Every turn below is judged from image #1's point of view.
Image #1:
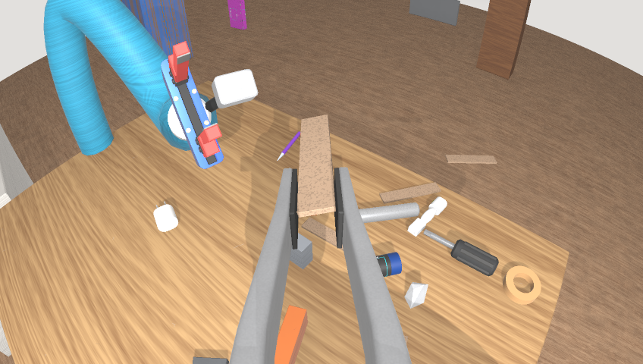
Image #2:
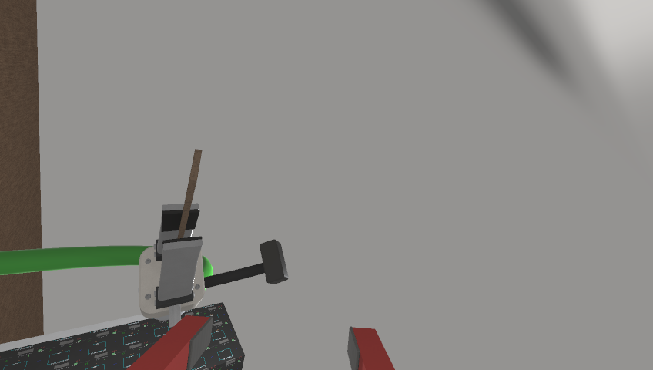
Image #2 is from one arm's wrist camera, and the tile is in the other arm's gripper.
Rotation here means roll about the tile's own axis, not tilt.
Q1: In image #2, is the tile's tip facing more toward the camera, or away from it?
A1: toward
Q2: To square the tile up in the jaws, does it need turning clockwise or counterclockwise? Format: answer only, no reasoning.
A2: clockwise
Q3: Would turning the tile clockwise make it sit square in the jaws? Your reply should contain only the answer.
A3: yes
